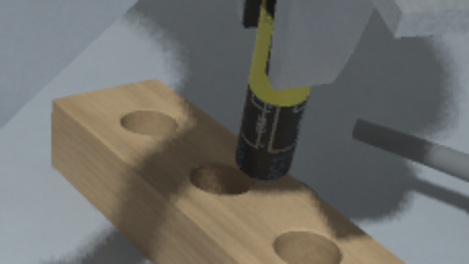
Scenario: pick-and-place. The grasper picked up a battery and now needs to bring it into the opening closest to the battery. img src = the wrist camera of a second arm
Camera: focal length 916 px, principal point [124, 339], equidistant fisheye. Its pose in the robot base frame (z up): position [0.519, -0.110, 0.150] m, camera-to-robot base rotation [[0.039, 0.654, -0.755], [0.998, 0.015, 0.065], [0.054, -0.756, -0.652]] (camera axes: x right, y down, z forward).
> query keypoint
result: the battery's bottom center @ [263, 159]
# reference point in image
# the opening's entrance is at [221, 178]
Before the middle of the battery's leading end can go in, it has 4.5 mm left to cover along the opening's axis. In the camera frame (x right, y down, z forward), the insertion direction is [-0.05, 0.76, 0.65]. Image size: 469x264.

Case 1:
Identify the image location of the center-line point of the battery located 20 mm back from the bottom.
[275, 104]
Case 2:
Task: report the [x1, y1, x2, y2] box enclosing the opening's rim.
[190, 162, 252, 194]
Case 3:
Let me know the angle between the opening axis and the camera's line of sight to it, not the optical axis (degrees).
60 deg
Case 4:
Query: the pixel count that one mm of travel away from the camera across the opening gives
2.0
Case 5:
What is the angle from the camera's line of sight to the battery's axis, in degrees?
42 deg
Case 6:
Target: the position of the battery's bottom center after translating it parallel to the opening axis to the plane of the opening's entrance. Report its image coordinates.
[260, 175]
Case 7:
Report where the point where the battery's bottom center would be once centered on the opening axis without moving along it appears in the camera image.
[223, 162]
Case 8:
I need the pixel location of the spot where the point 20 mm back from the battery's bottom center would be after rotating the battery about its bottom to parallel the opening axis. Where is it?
[274, 88]
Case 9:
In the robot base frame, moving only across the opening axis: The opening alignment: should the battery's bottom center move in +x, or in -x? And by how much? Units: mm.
+x, 2.3 mm
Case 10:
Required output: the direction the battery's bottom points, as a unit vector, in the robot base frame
[-0.33, 0.04, -0.94]
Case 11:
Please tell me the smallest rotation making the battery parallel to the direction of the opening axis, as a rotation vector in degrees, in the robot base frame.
[-2, -19, 0]
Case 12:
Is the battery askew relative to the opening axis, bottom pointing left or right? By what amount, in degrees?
Left, 2 deg
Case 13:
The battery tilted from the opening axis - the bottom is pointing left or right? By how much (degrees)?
Left, 2 deg
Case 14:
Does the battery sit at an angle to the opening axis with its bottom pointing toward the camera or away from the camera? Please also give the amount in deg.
Away, 19 deg
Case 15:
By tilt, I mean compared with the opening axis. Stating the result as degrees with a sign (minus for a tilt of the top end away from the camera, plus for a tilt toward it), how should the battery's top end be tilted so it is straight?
-19°
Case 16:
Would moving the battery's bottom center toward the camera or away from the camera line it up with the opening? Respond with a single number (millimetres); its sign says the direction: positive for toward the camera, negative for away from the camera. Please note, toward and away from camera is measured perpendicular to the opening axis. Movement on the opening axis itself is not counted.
4.5
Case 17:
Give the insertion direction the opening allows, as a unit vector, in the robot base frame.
[0.00, 0.00, -1.00]
